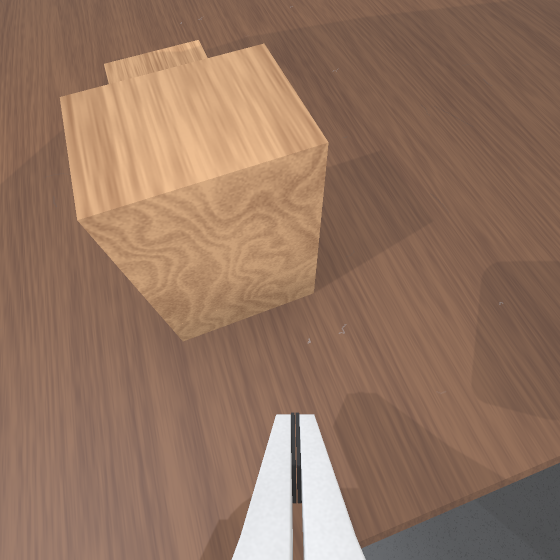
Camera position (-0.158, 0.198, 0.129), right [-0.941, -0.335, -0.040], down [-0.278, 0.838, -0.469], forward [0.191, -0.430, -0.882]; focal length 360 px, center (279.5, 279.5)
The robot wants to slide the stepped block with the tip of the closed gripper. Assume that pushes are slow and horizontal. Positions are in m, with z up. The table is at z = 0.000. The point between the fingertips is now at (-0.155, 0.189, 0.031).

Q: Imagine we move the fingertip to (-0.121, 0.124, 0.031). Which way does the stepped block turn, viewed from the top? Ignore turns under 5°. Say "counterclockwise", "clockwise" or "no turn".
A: counterclockwise
